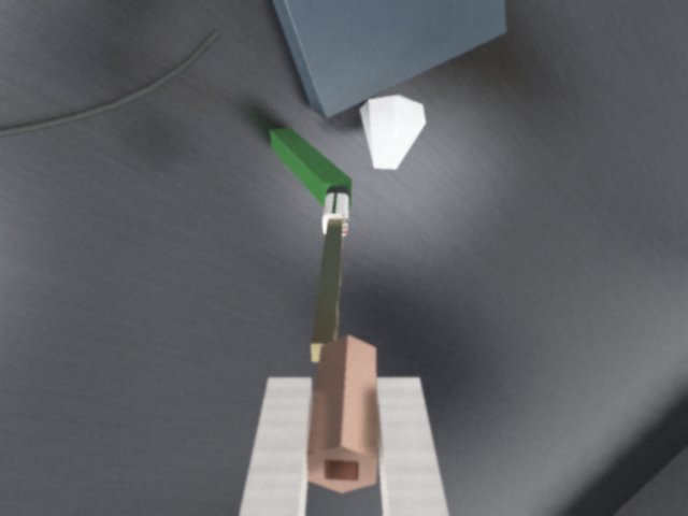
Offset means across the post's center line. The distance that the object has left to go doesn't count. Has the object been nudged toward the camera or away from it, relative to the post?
Toward it
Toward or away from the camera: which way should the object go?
Away from the camera
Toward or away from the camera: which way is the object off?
Toward the camera
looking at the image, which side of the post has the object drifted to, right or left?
right
